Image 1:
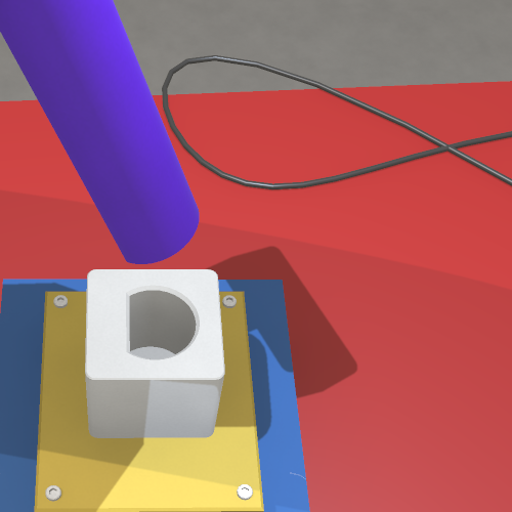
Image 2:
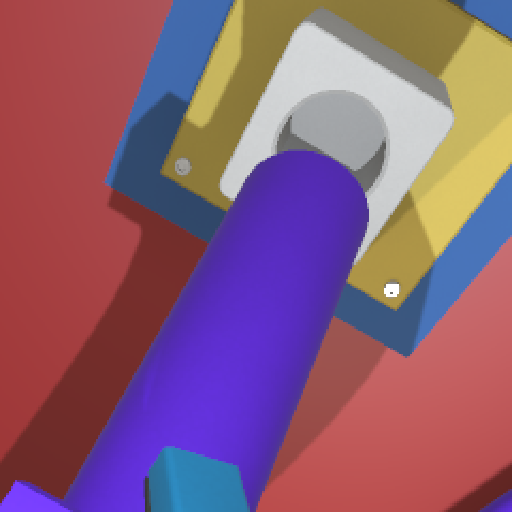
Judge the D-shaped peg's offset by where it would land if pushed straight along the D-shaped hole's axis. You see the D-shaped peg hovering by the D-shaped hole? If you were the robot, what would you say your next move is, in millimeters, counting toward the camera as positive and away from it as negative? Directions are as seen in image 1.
+1.2 mm
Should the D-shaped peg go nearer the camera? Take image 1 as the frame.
Yes
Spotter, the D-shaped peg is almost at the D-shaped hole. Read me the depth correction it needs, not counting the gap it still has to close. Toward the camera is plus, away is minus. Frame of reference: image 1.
+1.2 mm
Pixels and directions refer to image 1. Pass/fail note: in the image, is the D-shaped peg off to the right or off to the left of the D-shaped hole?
Off to the left
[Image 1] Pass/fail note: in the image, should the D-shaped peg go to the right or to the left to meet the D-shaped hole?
To the right
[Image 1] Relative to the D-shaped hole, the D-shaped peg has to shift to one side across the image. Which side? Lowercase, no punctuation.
right
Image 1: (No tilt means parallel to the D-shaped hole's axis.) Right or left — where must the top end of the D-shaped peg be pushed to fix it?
It must be pushed to the right.
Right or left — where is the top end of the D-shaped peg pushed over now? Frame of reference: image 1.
It is pushed over to the left.
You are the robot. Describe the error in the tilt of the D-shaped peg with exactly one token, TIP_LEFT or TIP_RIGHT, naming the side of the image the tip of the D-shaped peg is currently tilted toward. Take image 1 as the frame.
TIP_RIGHT
